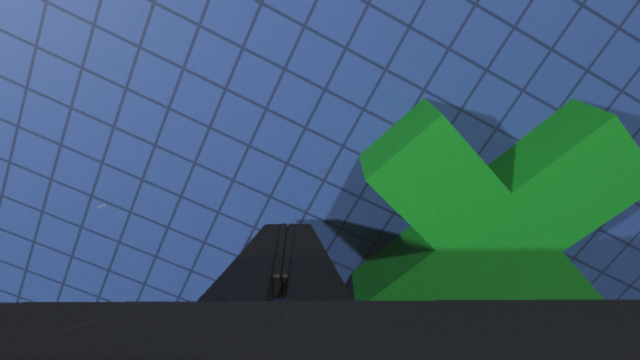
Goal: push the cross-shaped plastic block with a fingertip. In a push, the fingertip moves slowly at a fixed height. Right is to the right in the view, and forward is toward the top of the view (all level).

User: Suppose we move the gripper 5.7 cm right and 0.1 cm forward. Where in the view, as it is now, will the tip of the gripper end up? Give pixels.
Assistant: [471, 231]

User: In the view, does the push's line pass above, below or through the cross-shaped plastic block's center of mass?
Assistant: Through it

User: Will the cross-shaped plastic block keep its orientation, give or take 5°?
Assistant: Yes.
